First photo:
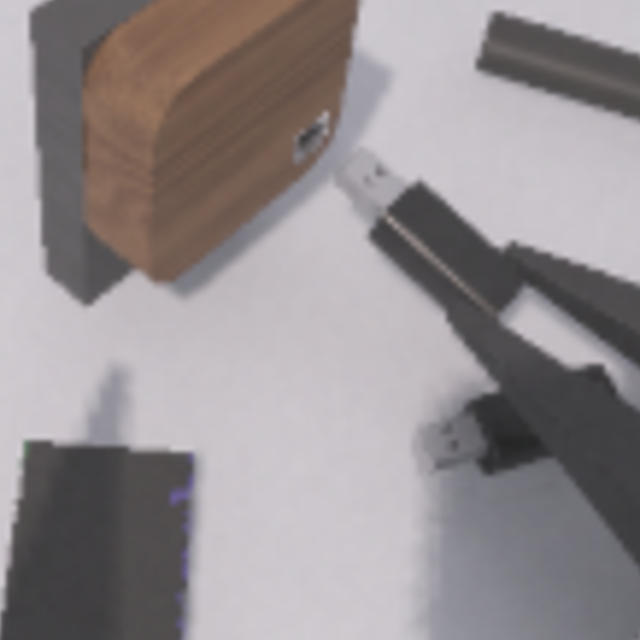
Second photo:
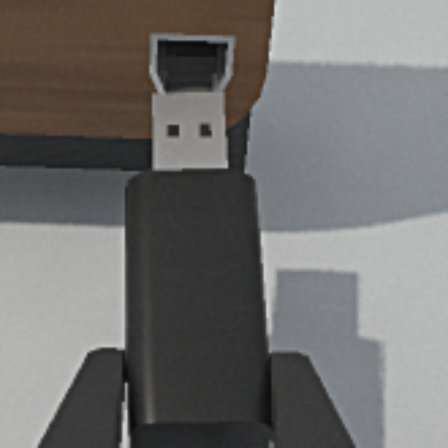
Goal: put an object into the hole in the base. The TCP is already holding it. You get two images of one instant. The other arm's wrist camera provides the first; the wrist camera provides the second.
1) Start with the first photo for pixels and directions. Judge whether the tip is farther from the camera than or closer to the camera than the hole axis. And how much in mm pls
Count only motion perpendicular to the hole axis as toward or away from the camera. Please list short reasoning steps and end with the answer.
The first photo: tip at x=346, y=166, hole at x=310, y=139
The second photo: tip at x=187, y=112, hole at x=191, y=68
Let g be the gap along the axis, d the offset away from the first photo's camera, and s the offset downward in the first photo
s ≈ 0.1 mm
In the first photo it looks 8.7 mm out along the axis: 0.93 g + 0.37 d = 8.7
In the second photo it looks -0.4 mm across the axis (right is positive): 0.56 d - 0.83 s = -0.4
Solving: g = 9.6 mm, d = -0.6 mm
So: 0.6 mm closer
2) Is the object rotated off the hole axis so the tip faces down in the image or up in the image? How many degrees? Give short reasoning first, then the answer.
Tip at x=346, y=166
30 mm back along its center line: x=461, y=270
If it were straight, that would be at x=468, y=253
The difference has a component of 17.8 px down in the image
At about 5.29 px/mm, that's 17.8 / 5.29 = 3.4 mm
Its rear end leans asin(3.4 / 30) = 7° that way, so its tip points up in the image
So: 7° up
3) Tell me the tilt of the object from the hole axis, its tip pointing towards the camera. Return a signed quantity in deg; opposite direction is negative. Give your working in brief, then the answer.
If it were straight, the object would be seen about 70° from end-on
It's seen about 83° from end-on
Its rear end leans 83 - 70 = 13° farther from the camera, so its tip points closer to the camera
So: 13
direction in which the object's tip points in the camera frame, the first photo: [-0.71, -0.66, 0.24]
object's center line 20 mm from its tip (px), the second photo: x=192, y=258
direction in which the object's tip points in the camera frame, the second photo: [-0.01, -0.86, 0.52]
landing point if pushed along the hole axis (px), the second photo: x=187, y=65
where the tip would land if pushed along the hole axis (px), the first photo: x=309, y=139
